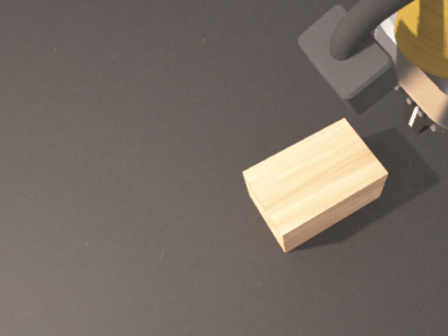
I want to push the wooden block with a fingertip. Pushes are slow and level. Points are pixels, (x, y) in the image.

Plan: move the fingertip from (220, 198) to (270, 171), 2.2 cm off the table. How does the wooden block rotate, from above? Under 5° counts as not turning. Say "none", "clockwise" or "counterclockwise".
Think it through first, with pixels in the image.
In the image, it goes mostly right.
The center of mass is at (315, 185).
The push's line passes above the center of mass.
Pushing right, above the center of mass, turns it clockwise.
Answer: clockwise
